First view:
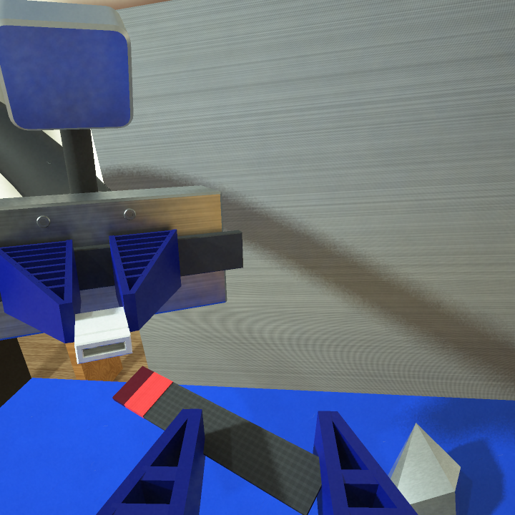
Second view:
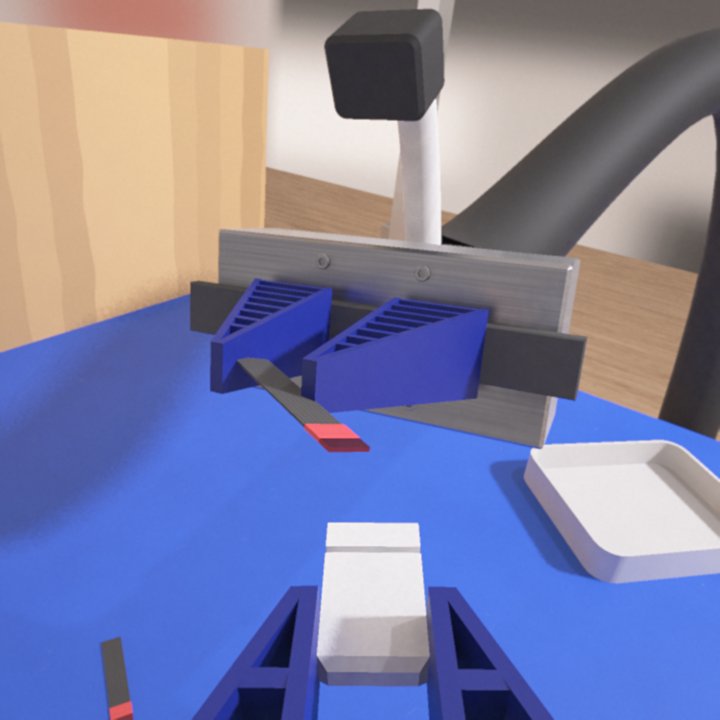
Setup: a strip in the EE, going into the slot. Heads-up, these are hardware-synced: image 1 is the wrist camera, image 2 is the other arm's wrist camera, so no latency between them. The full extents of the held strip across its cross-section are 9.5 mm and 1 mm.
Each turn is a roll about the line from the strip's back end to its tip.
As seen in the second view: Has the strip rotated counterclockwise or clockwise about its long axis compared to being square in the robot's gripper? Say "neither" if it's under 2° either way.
clockwise
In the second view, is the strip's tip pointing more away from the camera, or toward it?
toward
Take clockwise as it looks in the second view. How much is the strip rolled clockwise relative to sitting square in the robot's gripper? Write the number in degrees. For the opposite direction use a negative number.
19
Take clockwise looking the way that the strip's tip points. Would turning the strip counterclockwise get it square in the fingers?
no
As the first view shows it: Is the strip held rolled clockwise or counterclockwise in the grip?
counterclockwise
